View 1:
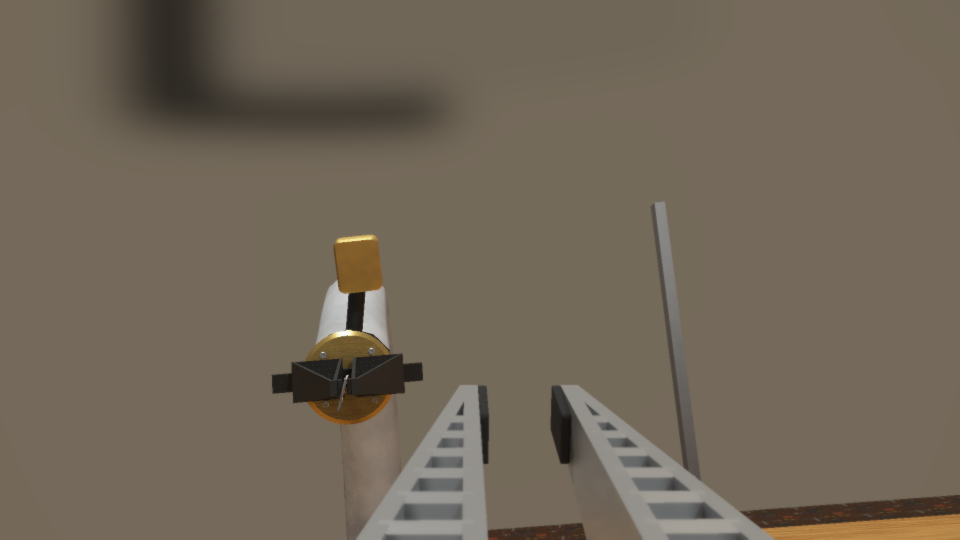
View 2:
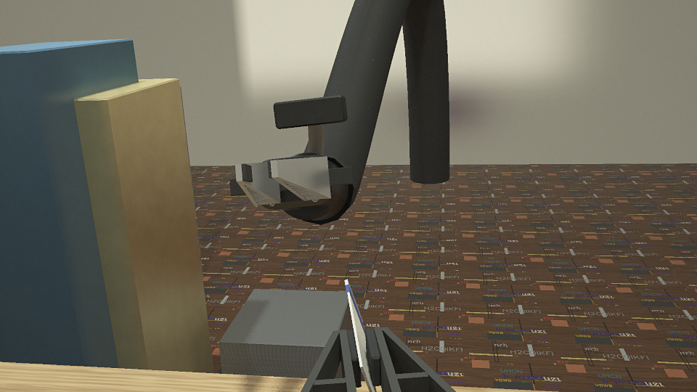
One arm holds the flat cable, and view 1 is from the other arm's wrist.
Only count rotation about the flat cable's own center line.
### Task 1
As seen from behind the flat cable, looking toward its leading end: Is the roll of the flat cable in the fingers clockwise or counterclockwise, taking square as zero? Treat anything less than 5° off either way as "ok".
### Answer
counterclockwise

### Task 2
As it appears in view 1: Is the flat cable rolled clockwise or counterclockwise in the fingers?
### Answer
clockwise

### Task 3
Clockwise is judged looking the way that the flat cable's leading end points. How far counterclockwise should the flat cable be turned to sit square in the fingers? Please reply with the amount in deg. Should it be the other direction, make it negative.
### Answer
-16

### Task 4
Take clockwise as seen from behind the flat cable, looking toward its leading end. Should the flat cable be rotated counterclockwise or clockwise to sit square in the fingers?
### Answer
clockwise
